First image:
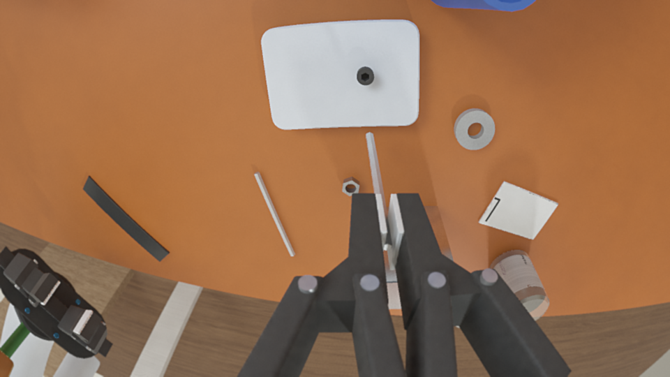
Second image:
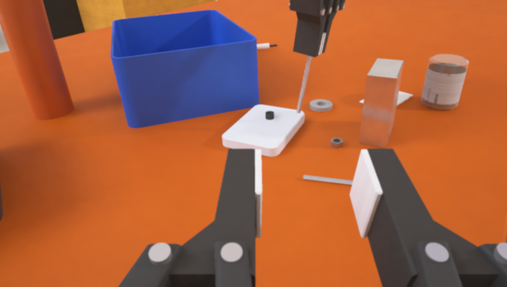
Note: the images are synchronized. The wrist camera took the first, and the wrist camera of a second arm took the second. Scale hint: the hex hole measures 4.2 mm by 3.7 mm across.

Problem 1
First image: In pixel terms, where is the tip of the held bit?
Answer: (369, 135)

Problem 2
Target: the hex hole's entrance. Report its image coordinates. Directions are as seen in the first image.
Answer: (365, 77)

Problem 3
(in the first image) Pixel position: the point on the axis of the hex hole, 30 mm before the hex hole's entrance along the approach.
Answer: (365, 93)

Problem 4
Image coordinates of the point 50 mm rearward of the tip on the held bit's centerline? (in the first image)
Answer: (380, 206)

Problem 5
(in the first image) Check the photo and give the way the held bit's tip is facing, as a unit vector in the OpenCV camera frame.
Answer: [0.00, -0.65, 0.76]

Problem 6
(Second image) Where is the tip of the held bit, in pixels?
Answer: (298, 112)

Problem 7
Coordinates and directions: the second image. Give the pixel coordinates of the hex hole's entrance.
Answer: (269, 112)

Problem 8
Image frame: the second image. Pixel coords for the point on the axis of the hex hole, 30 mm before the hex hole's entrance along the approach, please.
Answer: (268, 82)

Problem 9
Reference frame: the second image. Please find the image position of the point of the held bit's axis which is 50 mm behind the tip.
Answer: (309, 58)

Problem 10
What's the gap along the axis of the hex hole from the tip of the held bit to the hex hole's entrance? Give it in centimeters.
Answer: 0.5 cm

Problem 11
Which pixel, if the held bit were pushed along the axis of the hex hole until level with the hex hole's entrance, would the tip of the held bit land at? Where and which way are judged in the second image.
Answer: (298, 117)

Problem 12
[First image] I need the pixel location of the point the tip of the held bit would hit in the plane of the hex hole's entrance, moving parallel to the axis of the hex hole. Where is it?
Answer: (369, 131)

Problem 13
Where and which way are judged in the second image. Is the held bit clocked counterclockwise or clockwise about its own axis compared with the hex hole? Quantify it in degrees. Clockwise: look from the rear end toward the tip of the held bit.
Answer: Can't tell exactly from this view: probably between 18 degrees clockwise and 12 degrees counterclockwise. A closer look or another angle would help.

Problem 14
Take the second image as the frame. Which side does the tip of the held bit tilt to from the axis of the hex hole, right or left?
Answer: left

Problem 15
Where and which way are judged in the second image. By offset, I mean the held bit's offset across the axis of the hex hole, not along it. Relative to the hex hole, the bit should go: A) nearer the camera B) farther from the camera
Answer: B

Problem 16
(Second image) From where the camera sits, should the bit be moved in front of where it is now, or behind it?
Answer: behind
